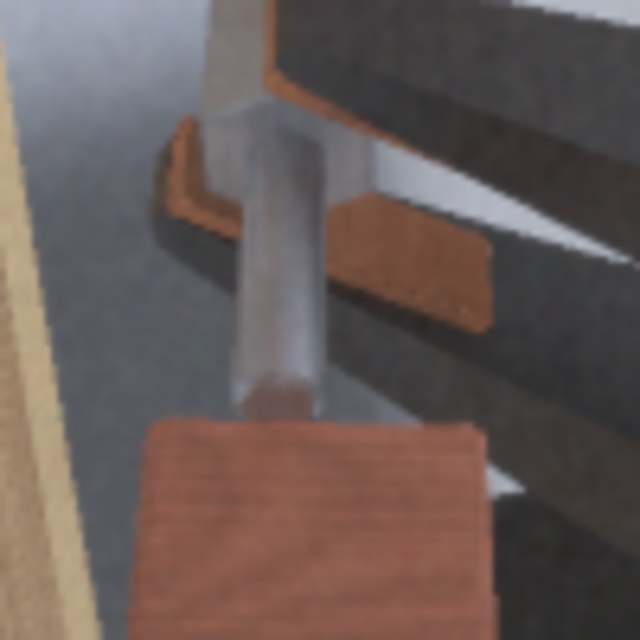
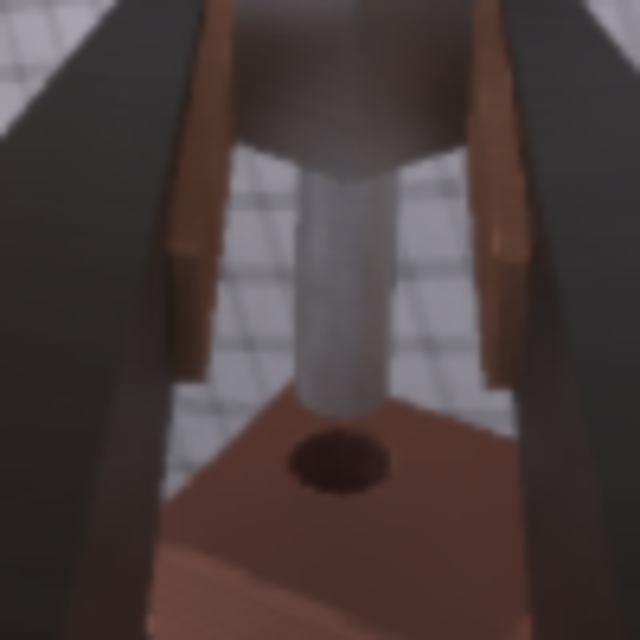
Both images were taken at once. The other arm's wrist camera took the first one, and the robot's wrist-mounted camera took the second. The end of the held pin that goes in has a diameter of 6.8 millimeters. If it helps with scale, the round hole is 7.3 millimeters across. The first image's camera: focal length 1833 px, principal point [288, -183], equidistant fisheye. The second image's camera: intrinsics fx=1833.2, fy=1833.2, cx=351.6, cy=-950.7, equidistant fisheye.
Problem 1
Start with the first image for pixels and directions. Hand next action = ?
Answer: It's lined up and straight, so push it straight in.

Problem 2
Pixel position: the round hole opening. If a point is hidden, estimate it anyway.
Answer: [274, 484]

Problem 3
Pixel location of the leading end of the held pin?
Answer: [277, 407]

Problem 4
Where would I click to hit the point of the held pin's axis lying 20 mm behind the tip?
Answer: [285, 212]

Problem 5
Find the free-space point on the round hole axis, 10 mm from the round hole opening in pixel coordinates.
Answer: [279, 376]

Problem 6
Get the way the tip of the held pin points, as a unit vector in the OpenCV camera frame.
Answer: [-0.03, 0.57, -0.82]

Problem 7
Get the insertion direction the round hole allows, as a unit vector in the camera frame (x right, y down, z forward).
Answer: [-0.03, 0.57, -0.82]

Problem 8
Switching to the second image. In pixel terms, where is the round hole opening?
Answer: [339, 458]

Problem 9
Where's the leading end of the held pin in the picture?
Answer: [341, 394]

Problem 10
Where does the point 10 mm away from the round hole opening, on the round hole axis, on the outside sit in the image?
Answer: [342, 365]

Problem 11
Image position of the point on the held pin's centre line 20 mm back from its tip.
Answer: [348, 186]

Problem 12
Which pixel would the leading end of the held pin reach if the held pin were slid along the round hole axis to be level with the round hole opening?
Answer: [339, 458]

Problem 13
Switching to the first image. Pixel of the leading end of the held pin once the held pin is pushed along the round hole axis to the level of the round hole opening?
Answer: [274, 484]

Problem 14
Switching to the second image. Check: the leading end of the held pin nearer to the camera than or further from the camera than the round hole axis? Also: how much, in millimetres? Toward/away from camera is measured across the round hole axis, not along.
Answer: 0.0 mm
